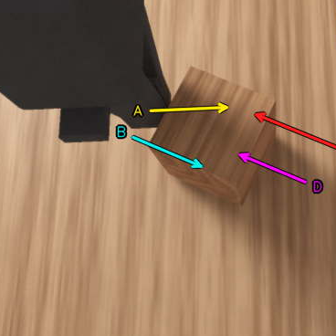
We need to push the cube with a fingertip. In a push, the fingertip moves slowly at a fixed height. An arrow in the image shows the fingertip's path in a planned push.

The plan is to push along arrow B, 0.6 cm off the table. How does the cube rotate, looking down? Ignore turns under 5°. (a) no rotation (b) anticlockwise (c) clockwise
b

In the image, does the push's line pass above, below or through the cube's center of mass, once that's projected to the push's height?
Below it

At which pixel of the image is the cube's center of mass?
[218, 140]
